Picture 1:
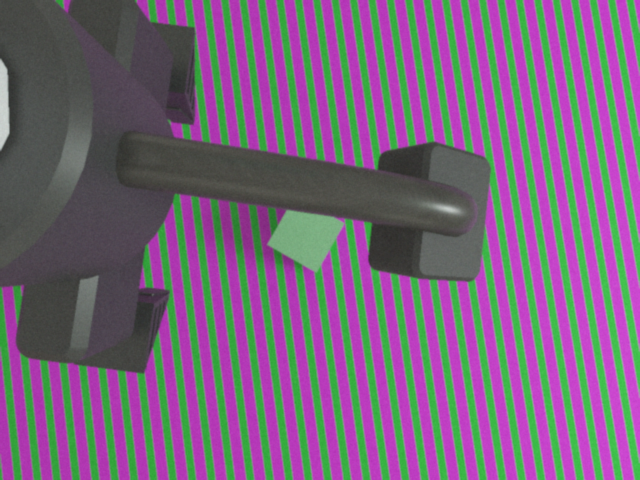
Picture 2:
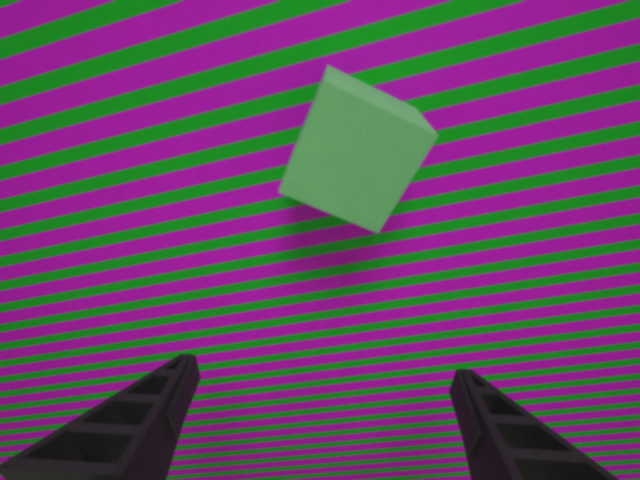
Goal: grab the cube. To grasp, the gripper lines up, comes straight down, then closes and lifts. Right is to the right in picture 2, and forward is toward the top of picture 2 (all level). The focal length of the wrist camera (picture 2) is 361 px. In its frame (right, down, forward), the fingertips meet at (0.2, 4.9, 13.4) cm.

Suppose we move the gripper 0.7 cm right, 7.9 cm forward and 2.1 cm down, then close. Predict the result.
It's held firmly, and lifts cleanly.

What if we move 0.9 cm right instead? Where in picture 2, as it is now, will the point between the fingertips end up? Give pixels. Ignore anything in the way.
(349, 374)

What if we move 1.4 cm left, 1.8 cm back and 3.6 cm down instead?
(298, 333)

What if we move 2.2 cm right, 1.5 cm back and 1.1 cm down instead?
(377, 377)
